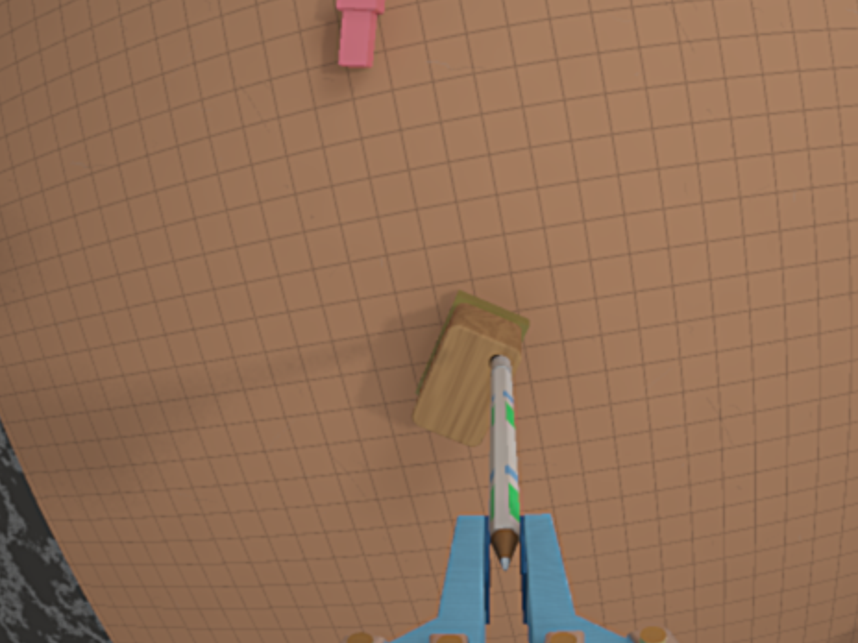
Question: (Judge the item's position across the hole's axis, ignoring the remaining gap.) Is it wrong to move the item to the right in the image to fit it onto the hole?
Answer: Yes

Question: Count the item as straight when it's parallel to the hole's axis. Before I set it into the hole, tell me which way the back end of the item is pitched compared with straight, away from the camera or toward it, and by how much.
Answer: Toward the camera by 3°

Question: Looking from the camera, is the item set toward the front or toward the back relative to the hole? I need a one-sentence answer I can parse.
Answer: It is set toward the front.

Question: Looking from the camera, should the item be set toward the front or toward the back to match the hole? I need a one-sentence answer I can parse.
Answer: It should be set toward the back.

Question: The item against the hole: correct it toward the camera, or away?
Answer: away

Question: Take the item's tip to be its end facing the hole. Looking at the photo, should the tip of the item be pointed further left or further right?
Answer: It should be pointed further right.

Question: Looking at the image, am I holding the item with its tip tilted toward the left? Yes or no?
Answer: Yes

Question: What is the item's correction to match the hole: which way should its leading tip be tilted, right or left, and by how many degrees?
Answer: Right, 2 degrees
